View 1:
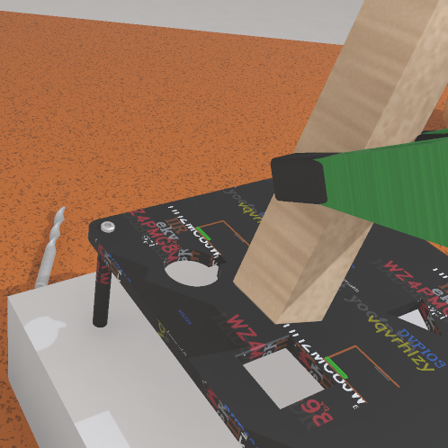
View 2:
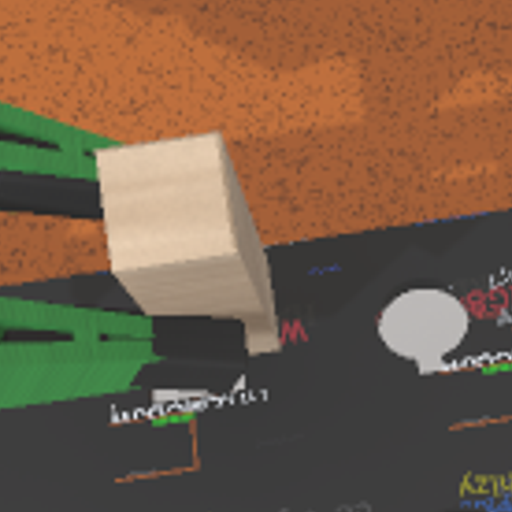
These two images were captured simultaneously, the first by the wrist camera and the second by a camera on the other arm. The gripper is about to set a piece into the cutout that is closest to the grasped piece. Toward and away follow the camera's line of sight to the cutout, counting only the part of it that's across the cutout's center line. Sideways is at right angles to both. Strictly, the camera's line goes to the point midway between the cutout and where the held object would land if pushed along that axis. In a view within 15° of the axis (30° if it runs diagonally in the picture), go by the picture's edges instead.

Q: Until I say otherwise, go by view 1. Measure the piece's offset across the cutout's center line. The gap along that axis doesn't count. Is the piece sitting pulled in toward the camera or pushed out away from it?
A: Pushed out away from the camera, 6 mm.
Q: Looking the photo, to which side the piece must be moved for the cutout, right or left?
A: Right
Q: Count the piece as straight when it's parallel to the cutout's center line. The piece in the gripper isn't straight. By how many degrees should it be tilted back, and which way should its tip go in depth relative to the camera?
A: 15°, tip away from the camera
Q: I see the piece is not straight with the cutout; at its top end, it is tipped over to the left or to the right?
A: It is tipped to the right.
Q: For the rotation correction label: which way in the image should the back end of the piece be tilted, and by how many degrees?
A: Left, 10°
